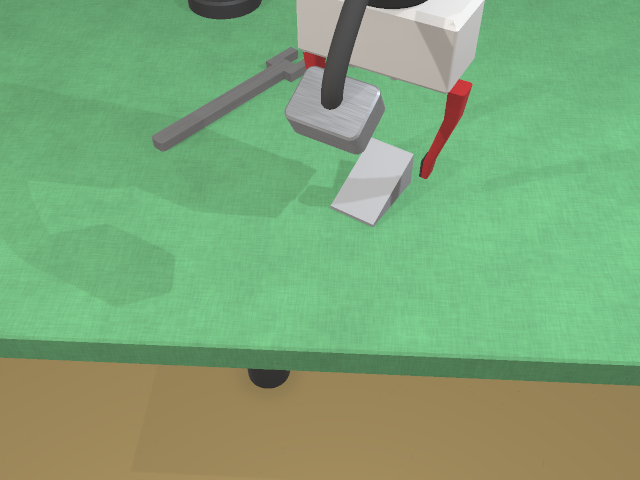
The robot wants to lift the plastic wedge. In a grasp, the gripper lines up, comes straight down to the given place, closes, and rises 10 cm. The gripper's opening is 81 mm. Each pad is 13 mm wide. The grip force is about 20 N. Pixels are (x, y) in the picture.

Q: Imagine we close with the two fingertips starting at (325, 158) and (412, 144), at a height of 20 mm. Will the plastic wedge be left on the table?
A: Yes.
